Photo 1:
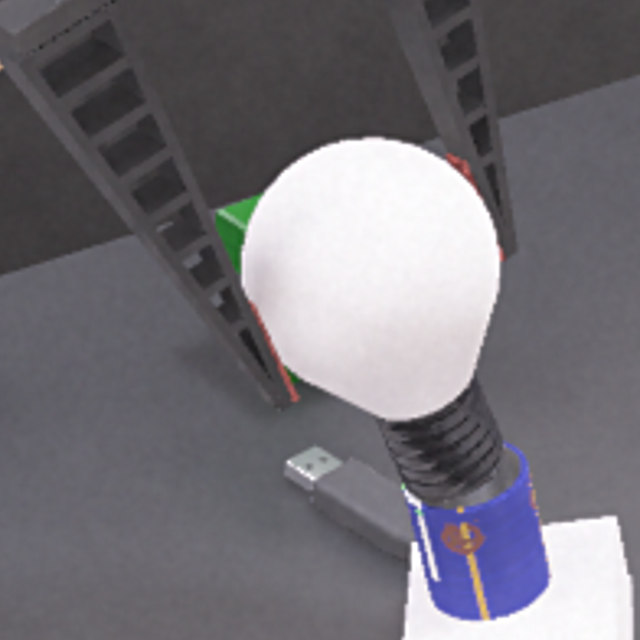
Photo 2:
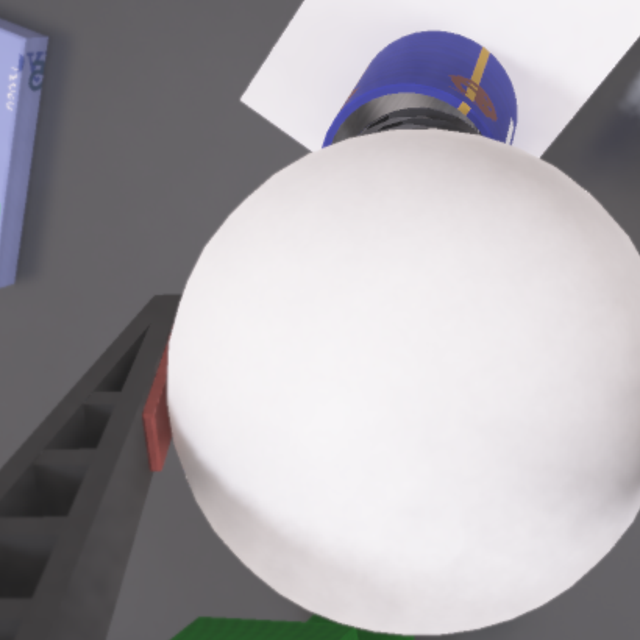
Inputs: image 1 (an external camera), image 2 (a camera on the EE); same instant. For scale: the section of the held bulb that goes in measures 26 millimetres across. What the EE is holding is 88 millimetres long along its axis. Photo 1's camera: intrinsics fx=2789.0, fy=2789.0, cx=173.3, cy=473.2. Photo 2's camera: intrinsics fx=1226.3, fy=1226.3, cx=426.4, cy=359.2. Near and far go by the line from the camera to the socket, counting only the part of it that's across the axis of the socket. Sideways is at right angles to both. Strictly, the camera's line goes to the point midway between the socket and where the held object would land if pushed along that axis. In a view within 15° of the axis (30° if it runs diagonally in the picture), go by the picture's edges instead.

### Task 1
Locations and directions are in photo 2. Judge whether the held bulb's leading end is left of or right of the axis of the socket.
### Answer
Right
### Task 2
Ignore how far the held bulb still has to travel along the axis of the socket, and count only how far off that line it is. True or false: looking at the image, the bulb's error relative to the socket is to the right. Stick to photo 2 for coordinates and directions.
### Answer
True
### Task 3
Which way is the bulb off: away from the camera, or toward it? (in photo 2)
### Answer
toward
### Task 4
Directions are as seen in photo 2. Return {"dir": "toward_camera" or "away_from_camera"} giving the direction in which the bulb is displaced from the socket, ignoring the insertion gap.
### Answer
{"dir": "toward_camera"}
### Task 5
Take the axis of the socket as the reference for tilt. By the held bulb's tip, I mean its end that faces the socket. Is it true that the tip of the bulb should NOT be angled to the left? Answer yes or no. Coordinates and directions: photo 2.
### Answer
yes
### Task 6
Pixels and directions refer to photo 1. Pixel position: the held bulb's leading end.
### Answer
[455, 467]
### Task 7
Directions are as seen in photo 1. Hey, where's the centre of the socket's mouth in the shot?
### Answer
[464, 474]
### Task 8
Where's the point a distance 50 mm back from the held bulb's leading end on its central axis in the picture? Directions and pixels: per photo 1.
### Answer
[384, 301]
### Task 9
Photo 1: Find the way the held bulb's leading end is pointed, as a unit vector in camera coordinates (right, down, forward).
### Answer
[0.38, 0.74, 0.55]
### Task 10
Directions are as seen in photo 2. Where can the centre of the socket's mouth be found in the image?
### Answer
[410, 175]
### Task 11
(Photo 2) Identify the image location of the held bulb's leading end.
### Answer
[419, 182]
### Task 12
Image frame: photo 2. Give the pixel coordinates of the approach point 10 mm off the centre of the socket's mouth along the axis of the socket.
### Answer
[400, 198]
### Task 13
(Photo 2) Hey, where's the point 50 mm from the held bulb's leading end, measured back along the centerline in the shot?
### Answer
[420, 340]
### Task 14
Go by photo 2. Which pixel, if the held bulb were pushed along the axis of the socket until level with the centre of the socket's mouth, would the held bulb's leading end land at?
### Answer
[422, 174]
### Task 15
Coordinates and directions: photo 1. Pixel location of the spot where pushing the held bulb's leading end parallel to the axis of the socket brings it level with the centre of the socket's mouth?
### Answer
[458, 478]
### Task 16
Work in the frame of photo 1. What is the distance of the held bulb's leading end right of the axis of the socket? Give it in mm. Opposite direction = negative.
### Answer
-2
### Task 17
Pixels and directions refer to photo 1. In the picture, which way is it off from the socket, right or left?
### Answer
left
